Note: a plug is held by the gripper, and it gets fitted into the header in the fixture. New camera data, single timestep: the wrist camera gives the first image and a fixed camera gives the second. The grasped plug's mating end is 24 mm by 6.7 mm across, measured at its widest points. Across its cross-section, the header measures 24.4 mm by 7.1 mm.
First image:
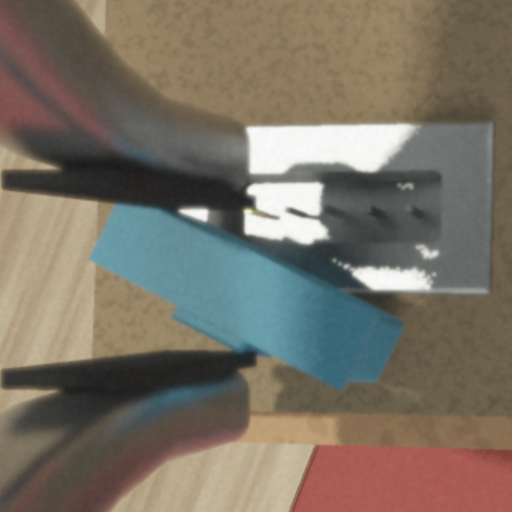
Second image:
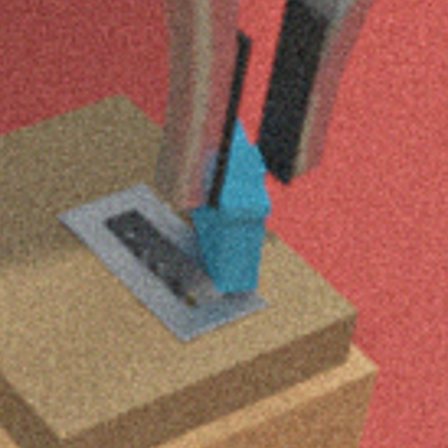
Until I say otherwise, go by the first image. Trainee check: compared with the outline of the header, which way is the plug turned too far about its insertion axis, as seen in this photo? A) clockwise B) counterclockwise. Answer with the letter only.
A

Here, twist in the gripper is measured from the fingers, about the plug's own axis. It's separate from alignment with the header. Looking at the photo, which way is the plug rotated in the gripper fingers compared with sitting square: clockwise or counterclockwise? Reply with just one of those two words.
clockwise

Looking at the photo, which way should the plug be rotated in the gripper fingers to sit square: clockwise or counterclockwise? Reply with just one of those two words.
counterclockwise

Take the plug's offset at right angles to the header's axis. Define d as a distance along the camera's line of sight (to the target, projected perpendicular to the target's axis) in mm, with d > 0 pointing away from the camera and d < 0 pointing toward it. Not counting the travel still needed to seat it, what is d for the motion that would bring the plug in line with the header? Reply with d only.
-0.6

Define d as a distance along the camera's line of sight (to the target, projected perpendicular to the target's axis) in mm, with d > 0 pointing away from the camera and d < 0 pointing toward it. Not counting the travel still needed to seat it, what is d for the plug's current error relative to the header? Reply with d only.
0.6

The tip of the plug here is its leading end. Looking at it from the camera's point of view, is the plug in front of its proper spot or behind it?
behind

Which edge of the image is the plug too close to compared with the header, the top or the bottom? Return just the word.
bottom

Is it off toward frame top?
No

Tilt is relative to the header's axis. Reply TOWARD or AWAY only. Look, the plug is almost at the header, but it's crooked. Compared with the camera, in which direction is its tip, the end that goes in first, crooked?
AWAY
